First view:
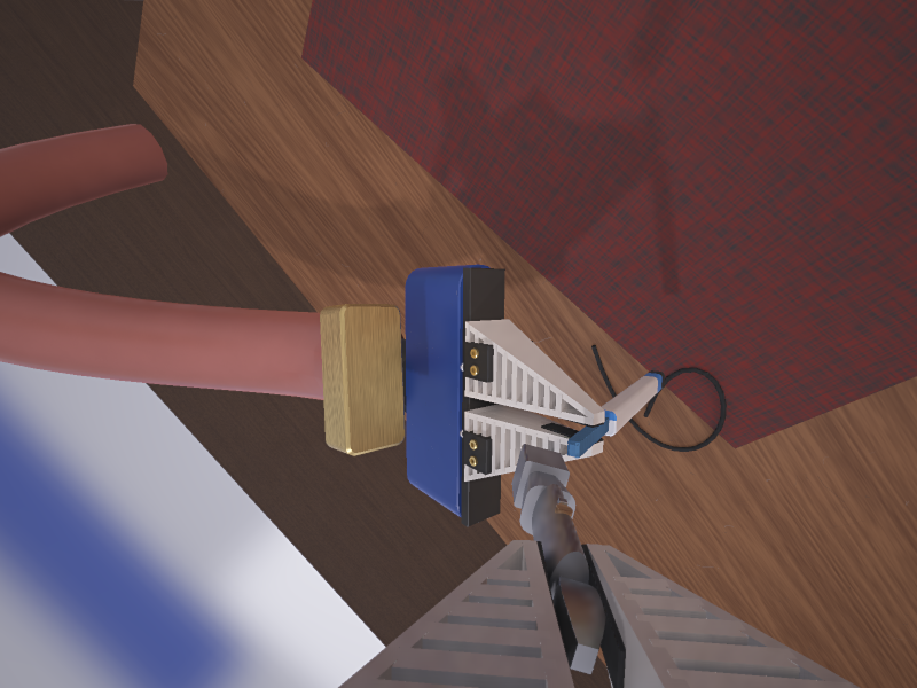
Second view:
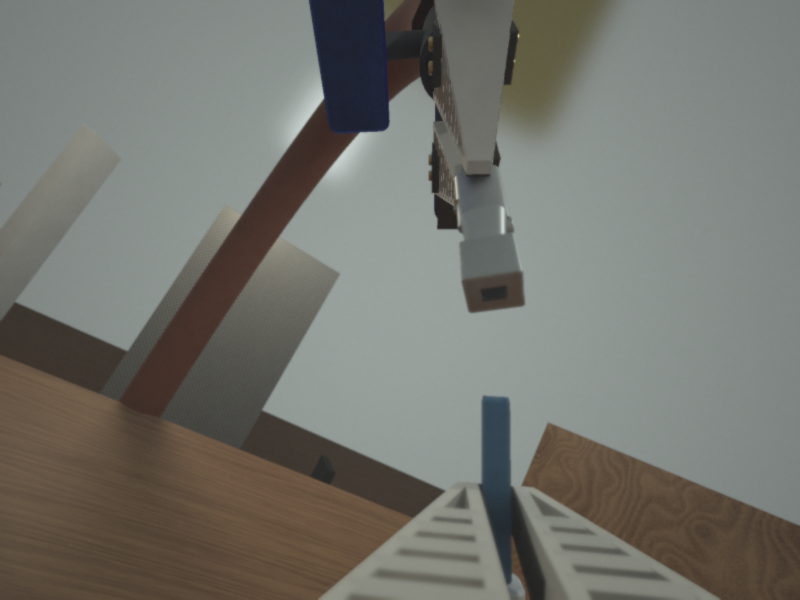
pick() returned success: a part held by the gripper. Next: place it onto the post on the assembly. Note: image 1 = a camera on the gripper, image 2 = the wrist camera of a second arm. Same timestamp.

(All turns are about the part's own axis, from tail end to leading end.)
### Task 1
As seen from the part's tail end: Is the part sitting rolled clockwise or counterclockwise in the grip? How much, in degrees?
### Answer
clockwise, 13°
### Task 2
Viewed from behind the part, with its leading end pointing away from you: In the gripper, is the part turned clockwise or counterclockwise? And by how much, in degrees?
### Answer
clockwise, 13°
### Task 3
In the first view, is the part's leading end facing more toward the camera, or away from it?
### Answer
away
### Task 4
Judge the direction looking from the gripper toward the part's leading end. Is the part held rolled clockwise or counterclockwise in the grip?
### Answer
clockwise
